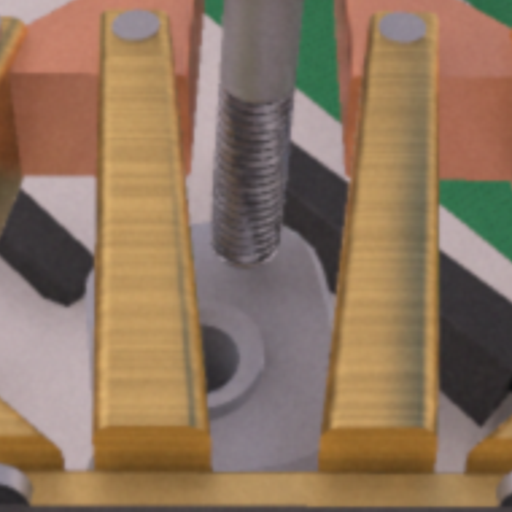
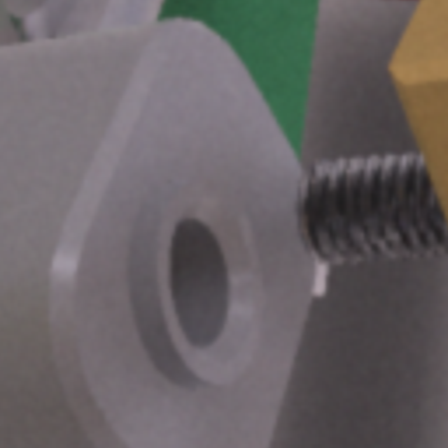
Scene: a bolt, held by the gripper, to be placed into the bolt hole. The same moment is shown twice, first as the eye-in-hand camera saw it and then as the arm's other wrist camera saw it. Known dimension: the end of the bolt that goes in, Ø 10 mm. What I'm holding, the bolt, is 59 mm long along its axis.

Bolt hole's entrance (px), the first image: (198, 351)
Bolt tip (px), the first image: (244, 242)
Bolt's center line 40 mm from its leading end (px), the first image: (262, 19)
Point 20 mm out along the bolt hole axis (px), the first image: (194, 242)
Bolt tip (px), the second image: (317, 213)
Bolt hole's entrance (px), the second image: (213, 280)
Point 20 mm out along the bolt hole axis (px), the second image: (445, 246)
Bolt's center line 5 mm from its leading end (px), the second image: (369, 208)
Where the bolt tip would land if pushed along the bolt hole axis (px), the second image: (298, 216)
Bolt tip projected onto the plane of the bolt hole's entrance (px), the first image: (244, 252)

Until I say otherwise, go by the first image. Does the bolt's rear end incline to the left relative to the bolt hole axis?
No

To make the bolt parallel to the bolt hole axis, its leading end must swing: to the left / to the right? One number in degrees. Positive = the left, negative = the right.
-3

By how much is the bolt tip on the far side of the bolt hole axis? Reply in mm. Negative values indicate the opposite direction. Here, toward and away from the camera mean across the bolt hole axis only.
16

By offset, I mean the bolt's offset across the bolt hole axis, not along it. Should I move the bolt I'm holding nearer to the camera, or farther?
I should move it nearer.

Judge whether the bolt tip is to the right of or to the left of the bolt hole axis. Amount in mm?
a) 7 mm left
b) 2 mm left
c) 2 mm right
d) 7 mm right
d

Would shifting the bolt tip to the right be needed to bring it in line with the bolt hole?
No

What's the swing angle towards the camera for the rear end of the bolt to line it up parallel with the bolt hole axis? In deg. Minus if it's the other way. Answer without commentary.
-1
